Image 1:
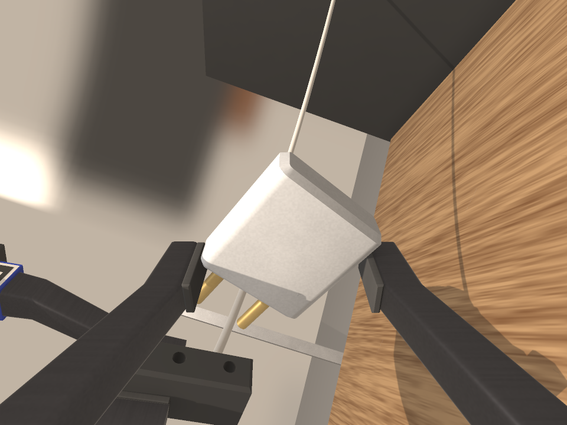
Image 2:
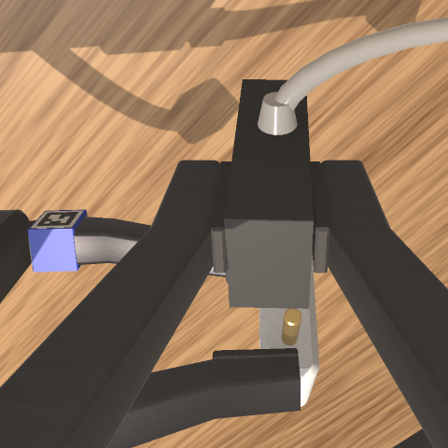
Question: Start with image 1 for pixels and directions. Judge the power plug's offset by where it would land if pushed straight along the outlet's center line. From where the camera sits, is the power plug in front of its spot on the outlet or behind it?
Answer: behind
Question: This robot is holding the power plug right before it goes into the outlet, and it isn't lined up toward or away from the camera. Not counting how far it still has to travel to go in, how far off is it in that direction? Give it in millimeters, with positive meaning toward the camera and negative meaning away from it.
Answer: -3.6 mm
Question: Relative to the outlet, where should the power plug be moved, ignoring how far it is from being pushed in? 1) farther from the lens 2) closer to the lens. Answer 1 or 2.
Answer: 2
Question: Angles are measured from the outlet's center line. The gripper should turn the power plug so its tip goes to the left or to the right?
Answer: So the tip goes to the right.
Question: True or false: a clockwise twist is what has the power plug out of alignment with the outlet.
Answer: True
